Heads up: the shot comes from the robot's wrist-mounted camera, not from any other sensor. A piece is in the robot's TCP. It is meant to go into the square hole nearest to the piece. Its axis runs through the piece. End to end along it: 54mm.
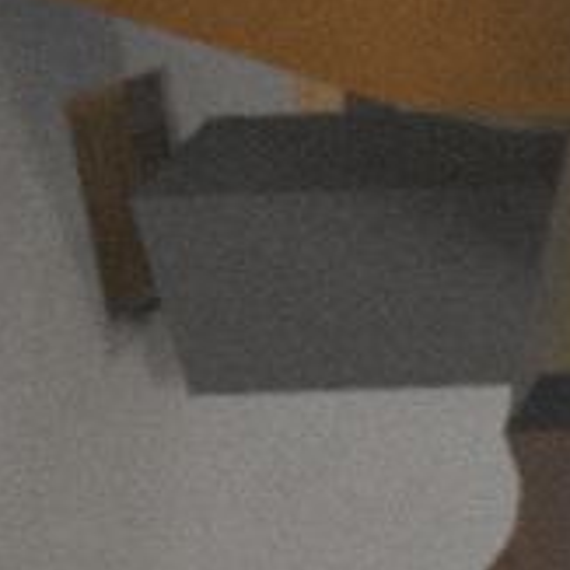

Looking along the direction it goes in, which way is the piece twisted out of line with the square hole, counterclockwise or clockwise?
It's twisted 12° counterclockwise out of line.
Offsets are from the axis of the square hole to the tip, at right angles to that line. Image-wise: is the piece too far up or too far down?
Too far down
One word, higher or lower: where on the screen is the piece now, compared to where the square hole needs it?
lower
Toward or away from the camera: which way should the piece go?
Away from the camera
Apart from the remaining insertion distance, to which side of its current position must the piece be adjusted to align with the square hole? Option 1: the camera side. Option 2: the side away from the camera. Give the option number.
2
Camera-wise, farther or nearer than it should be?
Nearer
